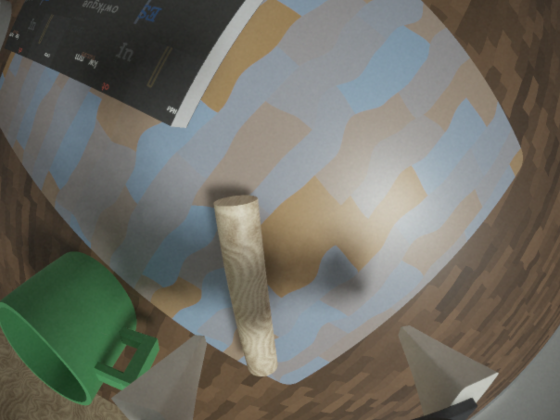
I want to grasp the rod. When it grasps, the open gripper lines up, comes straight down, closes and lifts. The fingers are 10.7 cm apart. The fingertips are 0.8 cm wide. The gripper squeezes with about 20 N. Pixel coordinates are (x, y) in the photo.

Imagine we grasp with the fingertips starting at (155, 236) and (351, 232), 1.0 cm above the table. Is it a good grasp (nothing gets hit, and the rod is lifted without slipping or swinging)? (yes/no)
yes
